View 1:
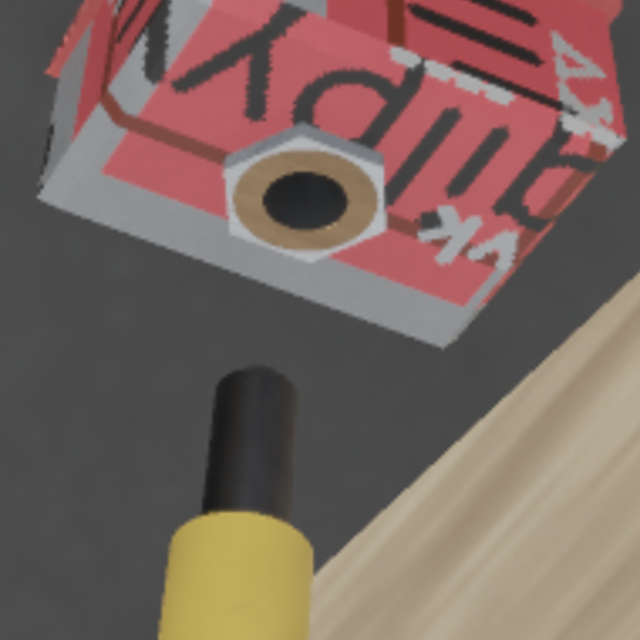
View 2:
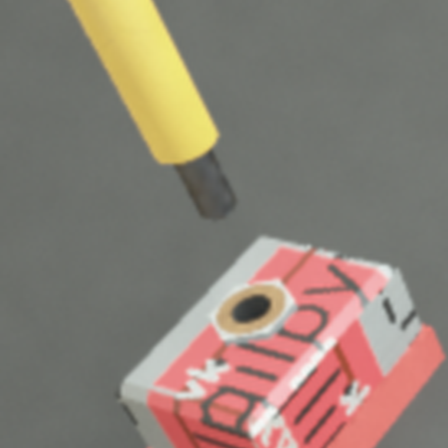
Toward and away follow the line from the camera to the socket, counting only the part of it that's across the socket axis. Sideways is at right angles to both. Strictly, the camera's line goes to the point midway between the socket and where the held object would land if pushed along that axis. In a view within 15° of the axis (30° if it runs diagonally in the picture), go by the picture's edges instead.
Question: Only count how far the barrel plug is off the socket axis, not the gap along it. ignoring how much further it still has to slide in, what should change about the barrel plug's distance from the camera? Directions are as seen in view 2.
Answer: make it closer
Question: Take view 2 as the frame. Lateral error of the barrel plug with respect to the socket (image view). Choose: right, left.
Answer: Right
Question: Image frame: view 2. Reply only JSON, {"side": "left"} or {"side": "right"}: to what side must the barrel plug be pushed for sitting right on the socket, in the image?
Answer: {"side": "left"}
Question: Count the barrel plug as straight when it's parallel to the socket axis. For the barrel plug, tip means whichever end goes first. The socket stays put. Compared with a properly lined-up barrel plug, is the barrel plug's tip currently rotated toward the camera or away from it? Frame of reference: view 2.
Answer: The tip is rotated 3° toward the camera.
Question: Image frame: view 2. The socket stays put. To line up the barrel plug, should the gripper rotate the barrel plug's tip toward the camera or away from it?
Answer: Rotate the tip 3° away from the camera.
